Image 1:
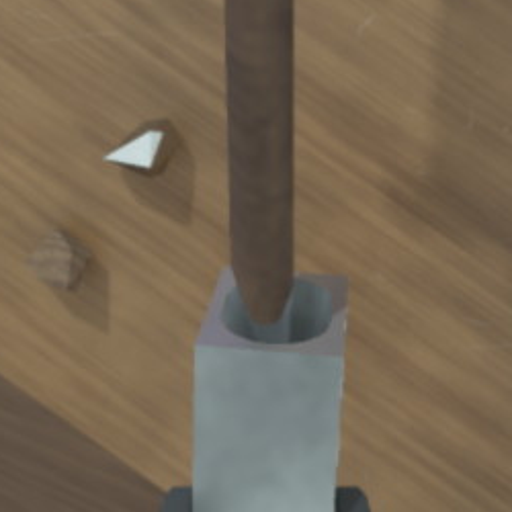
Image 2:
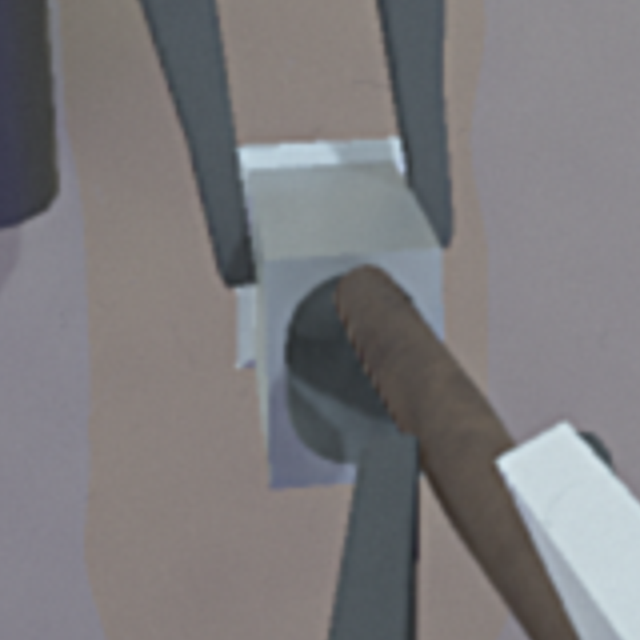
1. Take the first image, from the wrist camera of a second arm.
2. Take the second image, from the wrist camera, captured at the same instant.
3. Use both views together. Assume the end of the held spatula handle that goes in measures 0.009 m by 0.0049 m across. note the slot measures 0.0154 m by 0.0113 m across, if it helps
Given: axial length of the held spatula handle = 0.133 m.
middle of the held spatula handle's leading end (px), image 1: (262, 310)
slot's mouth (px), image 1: (277, 307)
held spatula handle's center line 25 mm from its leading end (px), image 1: (259, 68)
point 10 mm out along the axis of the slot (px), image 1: (281, 218)
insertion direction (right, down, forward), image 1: [-0.03, 0.96, 0.27]
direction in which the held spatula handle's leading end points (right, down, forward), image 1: [0.01, 0.94, 0.35]
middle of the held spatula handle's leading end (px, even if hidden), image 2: (371, 311)
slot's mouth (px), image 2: (356, 368)
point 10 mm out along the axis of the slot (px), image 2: (367, 408)
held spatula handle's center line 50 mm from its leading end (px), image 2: (485, 486)
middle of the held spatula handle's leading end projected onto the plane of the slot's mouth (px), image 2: (368, 303)
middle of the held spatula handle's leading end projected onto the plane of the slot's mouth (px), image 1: (261, 330)
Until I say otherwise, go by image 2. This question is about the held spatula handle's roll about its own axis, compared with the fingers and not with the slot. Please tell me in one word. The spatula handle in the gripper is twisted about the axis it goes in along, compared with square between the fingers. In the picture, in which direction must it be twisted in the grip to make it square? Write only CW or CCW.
CW
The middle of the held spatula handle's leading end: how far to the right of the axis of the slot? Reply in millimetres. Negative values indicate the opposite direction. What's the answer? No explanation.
+2.4
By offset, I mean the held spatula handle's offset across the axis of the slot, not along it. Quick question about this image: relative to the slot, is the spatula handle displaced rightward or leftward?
It's displaced rightward.
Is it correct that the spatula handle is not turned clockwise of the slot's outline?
Yes
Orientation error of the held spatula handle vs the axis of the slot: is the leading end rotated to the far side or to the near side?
far side
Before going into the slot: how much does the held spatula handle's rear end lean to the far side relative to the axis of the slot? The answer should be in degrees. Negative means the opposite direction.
-4
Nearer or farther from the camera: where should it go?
farther
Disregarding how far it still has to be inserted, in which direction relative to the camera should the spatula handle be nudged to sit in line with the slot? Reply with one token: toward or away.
away
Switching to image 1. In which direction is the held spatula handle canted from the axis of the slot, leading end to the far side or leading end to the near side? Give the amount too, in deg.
far side, 4 degrees
